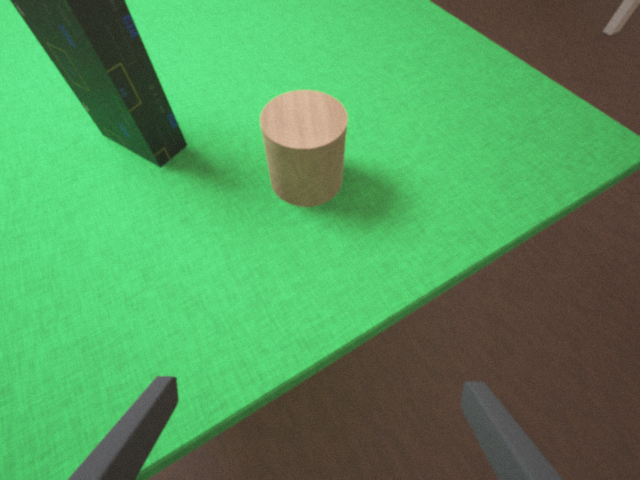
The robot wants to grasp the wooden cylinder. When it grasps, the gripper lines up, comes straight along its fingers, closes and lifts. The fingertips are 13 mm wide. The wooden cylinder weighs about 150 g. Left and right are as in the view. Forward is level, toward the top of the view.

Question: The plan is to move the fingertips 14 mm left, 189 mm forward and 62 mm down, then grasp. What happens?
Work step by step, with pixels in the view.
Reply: Open fingertips: (238, 142) and (364, 144)
Their height above the table: 57 mm
Way in: clear.
The fingers overlap it by 23 mm from their tips.
Width at the pads: 62 mm
Once gripped, the pads press on it about 20° from head-on.
Weight: about 150 g
Center of mass: (305, 150)
The pads can hold that.
Answer: It's held firmly, and lifts cleanly.

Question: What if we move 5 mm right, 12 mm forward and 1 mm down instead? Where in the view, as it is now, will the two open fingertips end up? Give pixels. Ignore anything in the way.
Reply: (199, 353) and (467, 357)

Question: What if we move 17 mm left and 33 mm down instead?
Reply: (164, 400) and (395, 404)

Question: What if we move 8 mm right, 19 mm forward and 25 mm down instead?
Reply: (225, 351) and (451, 355)
